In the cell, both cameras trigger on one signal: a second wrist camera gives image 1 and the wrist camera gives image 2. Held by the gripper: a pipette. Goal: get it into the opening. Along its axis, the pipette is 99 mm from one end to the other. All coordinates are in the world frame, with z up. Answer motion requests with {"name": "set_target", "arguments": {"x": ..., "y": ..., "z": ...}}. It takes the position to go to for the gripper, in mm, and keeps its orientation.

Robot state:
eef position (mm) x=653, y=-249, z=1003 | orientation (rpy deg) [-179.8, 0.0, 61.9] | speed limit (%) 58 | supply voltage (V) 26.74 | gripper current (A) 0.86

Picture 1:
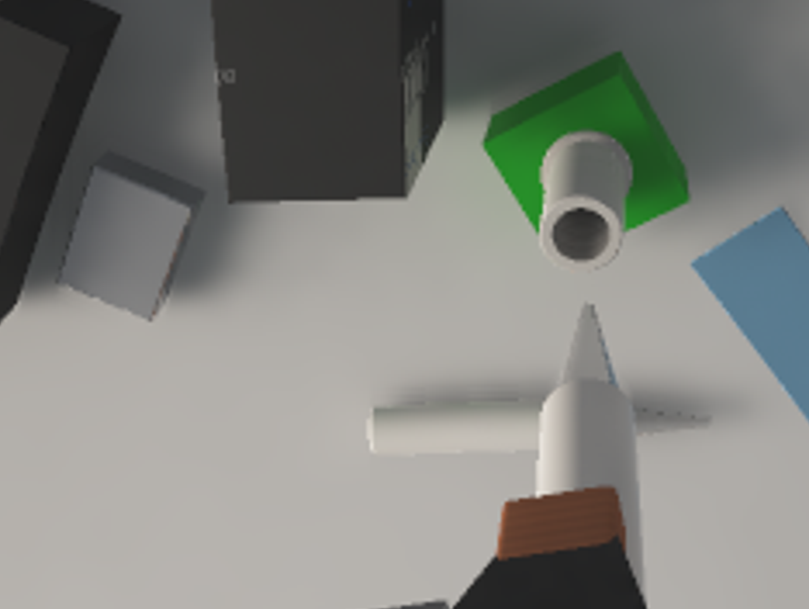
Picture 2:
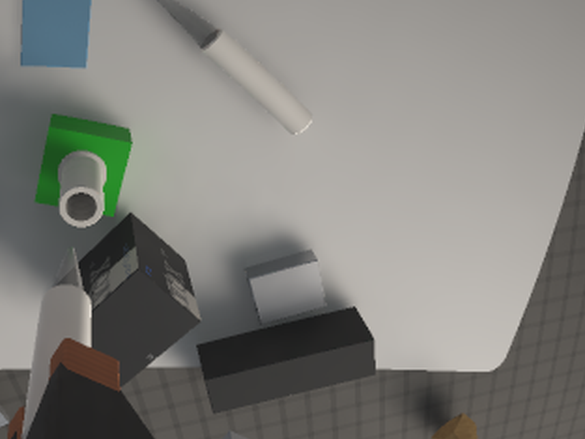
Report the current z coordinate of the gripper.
1003
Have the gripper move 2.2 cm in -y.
{"name": "set_target", "arguments": {"x": 653, "y": -271, "z": 1003}}
